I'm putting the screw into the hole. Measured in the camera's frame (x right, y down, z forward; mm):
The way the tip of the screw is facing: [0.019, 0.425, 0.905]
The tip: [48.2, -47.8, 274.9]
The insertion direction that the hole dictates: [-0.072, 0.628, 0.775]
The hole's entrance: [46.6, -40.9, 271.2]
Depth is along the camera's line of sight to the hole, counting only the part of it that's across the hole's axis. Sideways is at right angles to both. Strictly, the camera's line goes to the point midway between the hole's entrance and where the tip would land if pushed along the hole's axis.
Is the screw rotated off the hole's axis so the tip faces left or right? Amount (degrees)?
right, 1°
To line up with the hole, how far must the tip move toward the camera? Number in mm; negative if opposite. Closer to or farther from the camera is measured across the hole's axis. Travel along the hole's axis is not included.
+7.9
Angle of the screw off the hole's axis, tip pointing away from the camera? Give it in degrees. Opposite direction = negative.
+15
